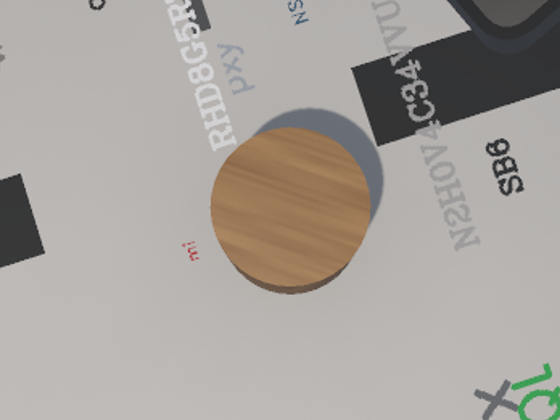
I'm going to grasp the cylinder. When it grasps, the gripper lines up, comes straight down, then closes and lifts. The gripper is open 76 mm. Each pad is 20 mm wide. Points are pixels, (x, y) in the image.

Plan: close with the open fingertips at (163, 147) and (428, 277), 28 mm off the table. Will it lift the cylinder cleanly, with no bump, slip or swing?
Yes
